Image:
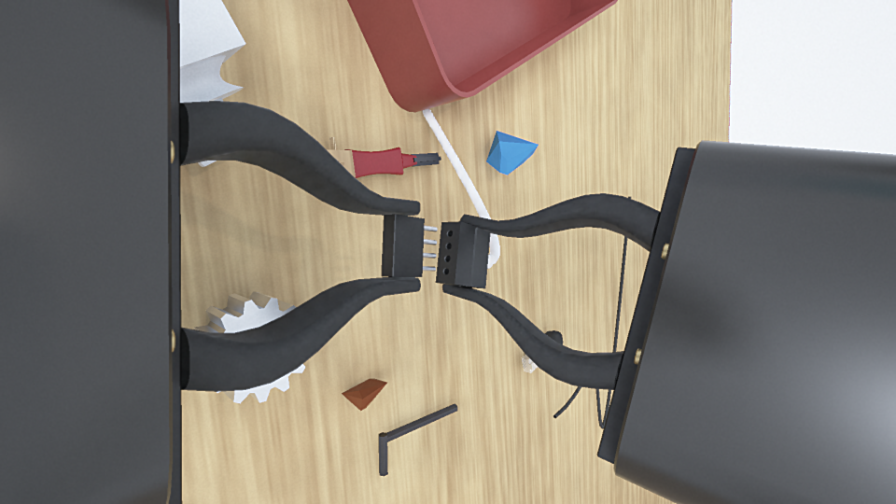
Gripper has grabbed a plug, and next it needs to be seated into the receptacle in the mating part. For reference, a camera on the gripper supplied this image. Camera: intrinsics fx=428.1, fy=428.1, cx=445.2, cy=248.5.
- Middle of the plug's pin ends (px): [434, 249]
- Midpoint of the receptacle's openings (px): [447, 252]
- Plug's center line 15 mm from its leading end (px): [407, 247]
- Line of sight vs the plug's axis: 40°
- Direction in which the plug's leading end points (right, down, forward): [0.62, 0.05, 0.78]
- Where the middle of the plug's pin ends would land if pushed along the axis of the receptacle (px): [447, 252]
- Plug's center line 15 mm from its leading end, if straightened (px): [408, 242]
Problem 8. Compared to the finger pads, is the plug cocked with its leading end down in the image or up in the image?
Down
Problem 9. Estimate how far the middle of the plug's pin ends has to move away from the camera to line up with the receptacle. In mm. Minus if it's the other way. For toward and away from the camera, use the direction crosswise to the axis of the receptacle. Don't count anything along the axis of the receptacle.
-0.2
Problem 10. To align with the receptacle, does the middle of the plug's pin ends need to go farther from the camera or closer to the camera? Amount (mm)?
0.2 mm closer
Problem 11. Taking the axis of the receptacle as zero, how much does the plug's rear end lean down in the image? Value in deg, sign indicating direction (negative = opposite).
6
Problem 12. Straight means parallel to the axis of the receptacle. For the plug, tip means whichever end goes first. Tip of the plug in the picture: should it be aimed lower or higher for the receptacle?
lower
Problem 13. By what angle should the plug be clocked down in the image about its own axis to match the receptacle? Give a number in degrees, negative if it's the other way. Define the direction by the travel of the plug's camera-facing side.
0
